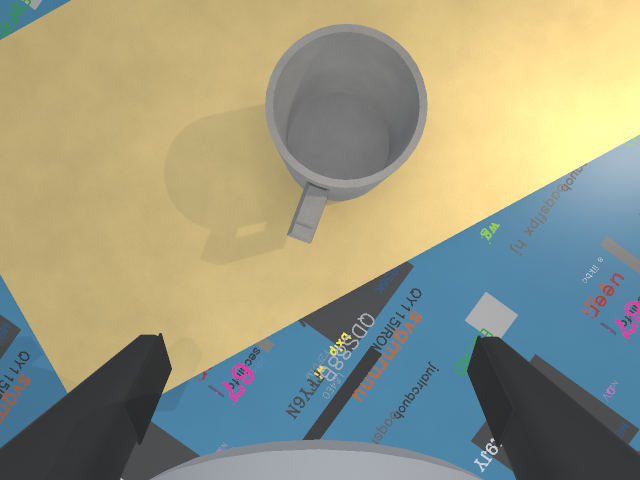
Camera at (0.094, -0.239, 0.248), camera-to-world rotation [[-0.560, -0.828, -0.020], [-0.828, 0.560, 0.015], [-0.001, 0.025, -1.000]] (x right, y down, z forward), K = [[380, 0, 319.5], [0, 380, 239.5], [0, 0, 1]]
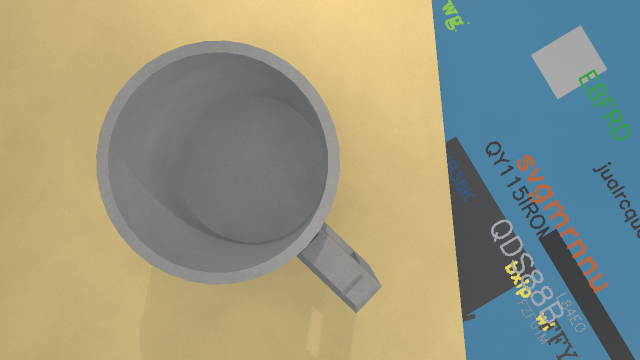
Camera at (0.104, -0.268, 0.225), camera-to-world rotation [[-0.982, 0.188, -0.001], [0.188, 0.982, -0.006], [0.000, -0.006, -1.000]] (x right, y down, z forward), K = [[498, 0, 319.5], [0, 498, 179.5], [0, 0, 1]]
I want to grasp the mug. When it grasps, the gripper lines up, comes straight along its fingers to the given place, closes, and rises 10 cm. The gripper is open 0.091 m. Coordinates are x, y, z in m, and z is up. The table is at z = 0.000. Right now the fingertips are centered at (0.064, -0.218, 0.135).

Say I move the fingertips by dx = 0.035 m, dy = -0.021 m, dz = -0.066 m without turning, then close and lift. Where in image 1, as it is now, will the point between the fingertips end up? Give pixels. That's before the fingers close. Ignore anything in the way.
(314, 221)

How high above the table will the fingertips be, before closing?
0.070 m

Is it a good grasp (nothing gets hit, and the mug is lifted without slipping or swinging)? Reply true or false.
false

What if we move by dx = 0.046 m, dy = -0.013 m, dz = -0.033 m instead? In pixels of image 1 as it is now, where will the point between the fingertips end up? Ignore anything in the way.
(279, 207)

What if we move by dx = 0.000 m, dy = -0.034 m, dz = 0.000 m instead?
(415, 288)
